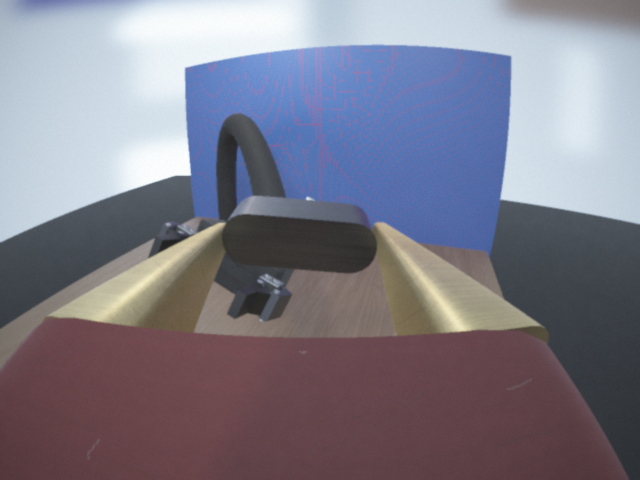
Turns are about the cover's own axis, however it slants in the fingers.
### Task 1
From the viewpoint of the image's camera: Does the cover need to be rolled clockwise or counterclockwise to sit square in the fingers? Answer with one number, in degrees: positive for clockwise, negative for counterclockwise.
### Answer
-5
